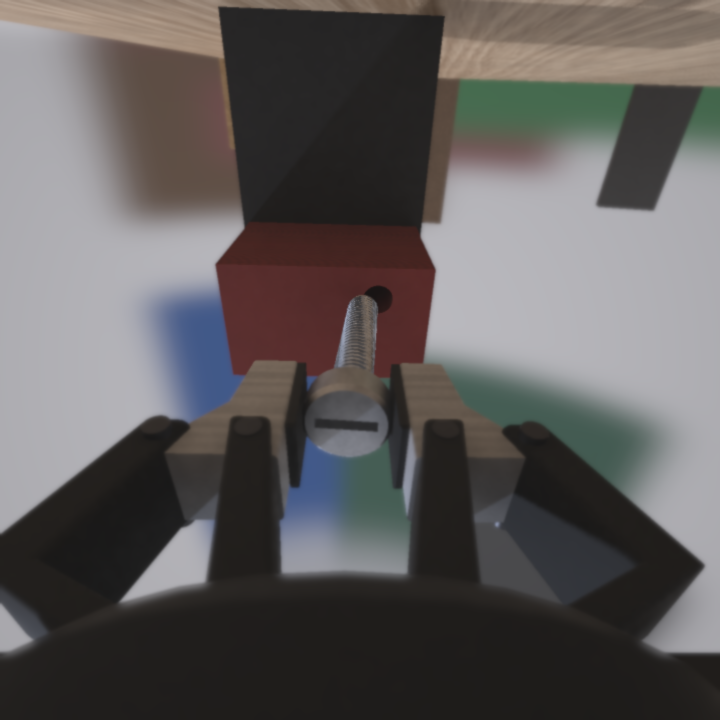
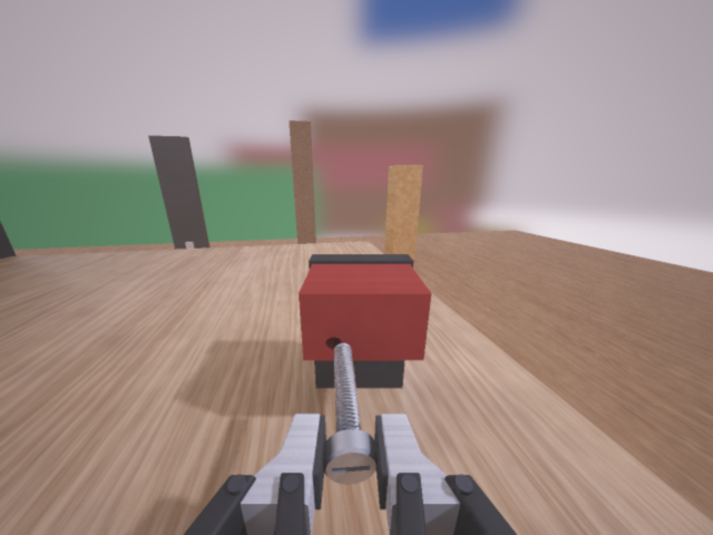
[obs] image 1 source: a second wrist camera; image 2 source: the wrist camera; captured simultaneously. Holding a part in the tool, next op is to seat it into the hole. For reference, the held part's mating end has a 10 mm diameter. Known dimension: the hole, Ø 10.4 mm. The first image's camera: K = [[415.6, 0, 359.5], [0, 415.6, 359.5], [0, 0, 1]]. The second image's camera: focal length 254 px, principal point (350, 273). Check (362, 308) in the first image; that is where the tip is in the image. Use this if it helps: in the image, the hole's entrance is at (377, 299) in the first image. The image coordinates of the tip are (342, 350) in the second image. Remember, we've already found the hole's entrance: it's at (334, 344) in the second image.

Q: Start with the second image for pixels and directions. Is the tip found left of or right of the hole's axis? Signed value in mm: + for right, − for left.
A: 5.2

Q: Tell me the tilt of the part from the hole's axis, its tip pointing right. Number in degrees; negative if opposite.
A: -4

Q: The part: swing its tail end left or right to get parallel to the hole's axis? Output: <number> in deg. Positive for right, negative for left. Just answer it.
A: -4

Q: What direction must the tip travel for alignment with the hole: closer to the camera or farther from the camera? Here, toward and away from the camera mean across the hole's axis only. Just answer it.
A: Farther

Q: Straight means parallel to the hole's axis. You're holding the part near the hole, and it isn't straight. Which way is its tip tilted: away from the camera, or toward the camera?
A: toward

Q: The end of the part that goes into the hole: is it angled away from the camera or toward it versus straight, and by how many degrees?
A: Toward the camera, 2°

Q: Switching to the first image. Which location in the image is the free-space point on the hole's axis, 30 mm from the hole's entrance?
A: (382, 344)

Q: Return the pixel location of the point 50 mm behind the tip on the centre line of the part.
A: (350, 393)

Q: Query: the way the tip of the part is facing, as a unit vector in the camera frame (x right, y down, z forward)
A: [0.06, -0.50, 0.87]

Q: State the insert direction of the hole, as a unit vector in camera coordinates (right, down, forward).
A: [-0.01, -0.54, 0.84]

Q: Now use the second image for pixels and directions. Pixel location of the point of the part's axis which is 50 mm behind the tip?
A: (348, 436)

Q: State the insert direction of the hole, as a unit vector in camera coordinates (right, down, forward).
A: [0.00, -0.33, 0.94]

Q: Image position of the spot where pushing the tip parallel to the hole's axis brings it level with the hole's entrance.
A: (342, 343)

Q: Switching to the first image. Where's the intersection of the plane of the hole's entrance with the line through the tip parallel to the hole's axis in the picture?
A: (362, 300)
